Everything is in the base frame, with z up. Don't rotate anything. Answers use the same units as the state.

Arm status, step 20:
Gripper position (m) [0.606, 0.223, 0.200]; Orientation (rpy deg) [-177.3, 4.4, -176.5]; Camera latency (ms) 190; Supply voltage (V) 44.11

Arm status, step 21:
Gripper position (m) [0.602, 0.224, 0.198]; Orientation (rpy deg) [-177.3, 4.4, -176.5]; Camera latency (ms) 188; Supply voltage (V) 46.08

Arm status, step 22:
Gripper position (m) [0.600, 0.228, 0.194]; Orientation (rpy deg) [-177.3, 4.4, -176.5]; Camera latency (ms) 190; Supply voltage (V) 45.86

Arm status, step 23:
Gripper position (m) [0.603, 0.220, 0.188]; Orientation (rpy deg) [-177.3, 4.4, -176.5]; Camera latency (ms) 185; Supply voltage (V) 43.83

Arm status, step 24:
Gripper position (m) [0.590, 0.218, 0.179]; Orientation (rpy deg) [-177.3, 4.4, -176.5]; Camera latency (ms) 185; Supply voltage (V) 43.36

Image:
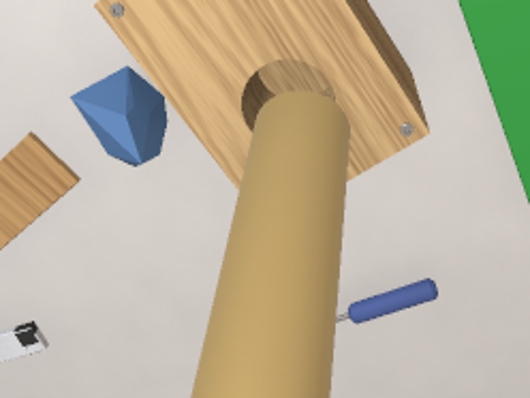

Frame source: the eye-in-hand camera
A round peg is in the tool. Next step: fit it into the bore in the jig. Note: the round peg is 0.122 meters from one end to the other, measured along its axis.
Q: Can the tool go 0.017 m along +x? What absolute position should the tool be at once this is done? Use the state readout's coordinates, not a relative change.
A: [0.607, 0.218, 0.179]
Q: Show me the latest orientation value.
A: [-177.3, 4.4, -176.5]
